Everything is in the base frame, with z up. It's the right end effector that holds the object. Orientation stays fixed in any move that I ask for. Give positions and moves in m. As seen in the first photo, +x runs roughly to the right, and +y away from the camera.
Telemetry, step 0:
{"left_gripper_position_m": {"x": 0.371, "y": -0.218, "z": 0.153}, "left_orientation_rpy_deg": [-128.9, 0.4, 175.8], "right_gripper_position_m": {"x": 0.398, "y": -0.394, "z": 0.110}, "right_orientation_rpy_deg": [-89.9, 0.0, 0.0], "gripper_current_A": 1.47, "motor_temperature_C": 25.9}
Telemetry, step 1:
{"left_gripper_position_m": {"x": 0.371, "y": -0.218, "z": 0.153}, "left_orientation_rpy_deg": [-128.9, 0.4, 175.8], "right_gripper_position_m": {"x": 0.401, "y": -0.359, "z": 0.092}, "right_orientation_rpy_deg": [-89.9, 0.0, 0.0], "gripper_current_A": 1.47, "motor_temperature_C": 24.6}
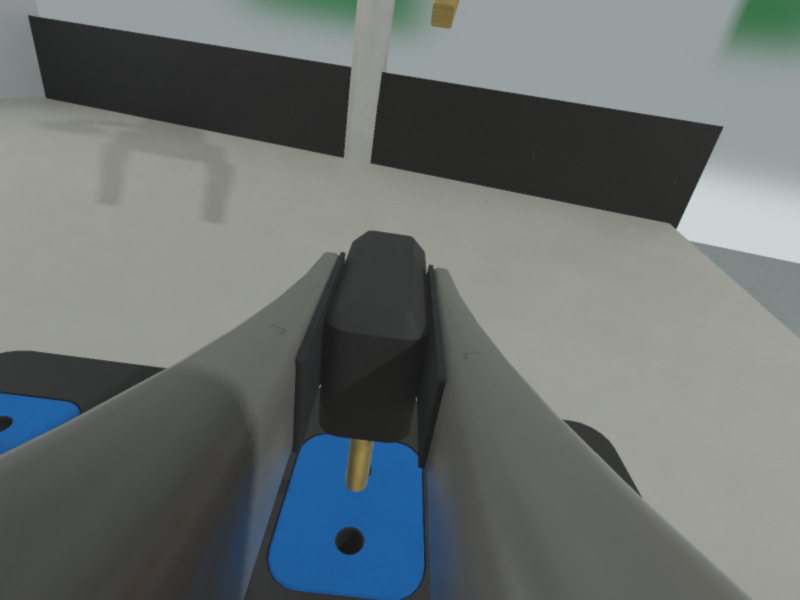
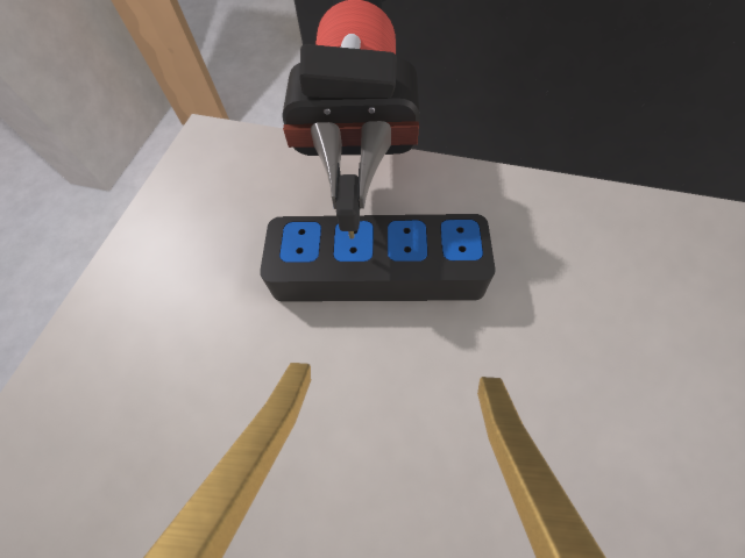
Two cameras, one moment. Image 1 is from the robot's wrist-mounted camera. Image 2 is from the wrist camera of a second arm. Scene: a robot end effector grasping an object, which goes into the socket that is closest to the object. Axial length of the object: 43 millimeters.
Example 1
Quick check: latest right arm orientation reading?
[-89.9, 0.0, 0.0]
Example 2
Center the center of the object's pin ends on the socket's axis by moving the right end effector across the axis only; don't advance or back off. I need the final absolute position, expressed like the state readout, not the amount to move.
{"x": 0.401, "y": -0.359, "z": 0.092}
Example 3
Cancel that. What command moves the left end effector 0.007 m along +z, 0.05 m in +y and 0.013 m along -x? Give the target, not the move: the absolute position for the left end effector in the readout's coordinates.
{"x": 0.358, "y": -0.168, "z": 0.160}
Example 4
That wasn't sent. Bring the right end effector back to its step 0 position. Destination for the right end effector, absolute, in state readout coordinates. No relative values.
{"x": 0.398, "y": -0.394, "z": 0.110}
